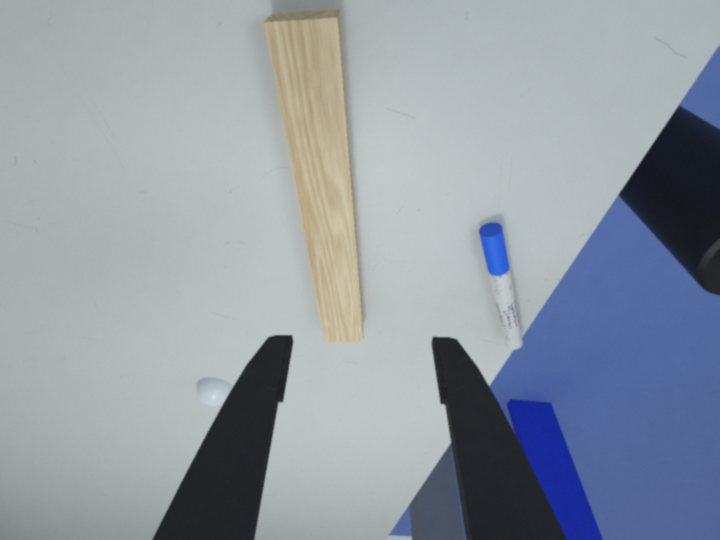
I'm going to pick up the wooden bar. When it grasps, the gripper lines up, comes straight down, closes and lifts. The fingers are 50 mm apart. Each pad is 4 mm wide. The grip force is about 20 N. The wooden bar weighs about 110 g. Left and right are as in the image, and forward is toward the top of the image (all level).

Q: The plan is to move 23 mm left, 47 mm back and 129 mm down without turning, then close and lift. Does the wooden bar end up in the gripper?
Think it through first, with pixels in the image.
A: Open fingertips: [294, 229] and [367, 230]
Their height above the table: 19 mm
Way in: clear.
The fingers overlap it by 3 mm from their tips.
Width at the pads: 34 mm
Once gripped, the pads press on it head-on.
Weight: about 110 g
Center of mass: [330, 221], 2 mm horizontally from the middle of where it's gripped
The pads can hold that.
Answer: Yes.
